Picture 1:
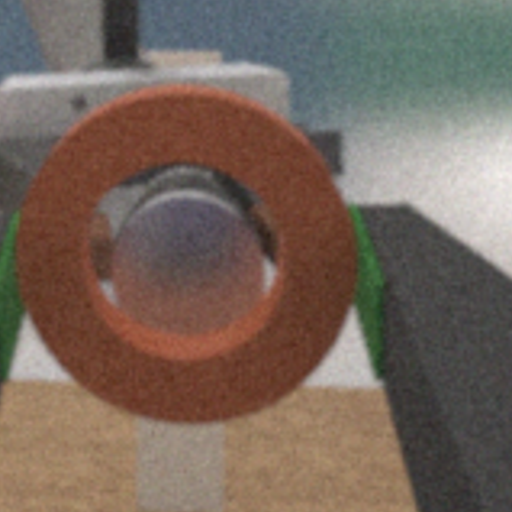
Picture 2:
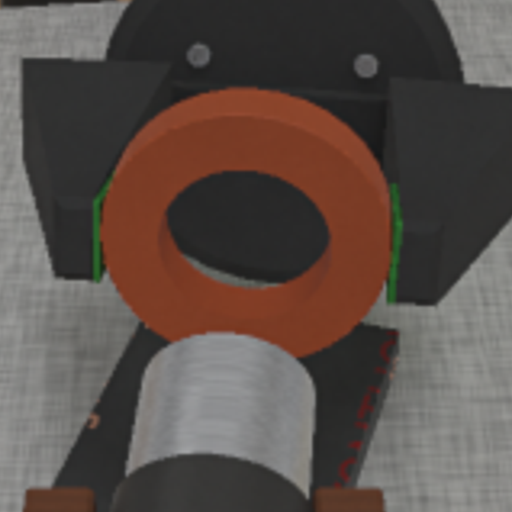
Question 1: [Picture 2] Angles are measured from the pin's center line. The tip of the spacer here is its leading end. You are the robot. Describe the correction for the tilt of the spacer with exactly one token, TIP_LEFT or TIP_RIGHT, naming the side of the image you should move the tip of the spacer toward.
TIP_RIGHT

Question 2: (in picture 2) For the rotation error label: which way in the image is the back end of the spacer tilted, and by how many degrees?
Right, 2°

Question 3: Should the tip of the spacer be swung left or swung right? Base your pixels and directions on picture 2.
It should be swung right.

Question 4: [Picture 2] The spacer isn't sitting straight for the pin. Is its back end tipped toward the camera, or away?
Away

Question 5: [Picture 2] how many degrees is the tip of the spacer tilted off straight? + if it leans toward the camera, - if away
+10°

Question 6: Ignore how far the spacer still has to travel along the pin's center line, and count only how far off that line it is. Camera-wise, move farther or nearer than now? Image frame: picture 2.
Farther

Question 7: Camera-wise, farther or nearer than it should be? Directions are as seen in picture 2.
Nearer

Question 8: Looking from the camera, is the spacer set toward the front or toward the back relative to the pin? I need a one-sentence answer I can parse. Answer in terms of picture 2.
It is set toward the front.
